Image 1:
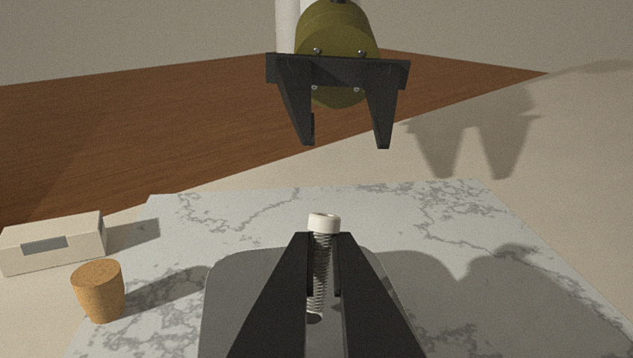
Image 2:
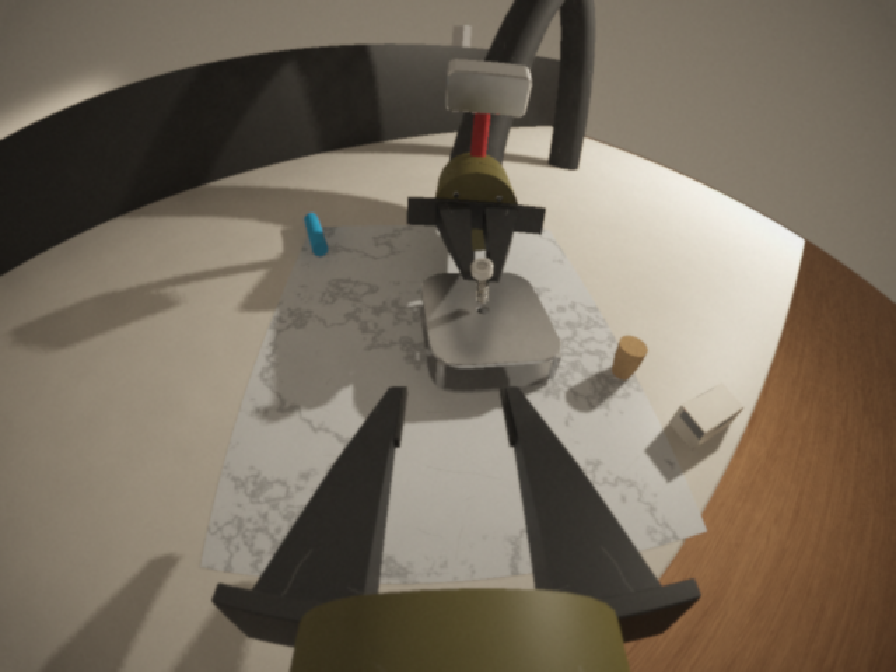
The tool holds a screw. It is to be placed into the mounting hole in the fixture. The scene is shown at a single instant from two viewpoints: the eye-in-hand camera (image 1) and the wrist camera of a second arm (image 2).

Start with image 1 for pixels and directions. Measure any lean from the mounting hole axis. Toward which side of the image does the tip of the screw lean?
Left
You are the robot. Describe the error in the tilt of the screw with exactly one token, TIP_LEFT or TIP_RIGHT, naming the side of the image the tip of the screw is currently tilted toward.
TIP_LEFT
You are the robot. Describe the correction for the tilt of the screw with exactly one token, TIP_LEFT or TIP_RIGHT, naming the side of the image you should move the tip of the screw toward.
TIP_RIGHT
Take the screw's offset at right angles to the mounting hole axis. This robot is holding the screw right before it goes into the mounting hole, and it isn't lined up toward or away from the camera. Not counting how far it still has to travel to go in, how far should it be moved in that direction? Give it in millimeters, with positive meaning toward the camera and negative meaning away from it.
-3.1 mm
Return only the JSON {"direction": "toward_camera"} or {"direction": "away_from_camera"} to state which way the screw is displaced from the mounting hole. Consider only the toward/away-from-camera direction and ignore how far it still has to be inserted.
{"direction": "toward_camera"}
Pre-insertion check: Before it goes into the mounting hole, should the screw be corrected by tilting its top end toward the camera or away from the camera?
Its top end should be tilted 23° toward the camera.
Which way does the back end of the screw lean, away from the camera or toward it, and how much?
Away from the camera, 23 degrees.
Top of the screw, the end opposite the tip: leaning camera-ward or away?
Away
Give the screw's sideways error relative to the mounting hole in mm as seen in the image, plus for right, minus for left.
+1.1 mm
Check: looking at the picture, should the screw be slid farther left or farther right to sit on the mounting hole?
Farther left
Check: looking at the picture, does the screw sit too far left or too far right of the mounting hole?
Too far right
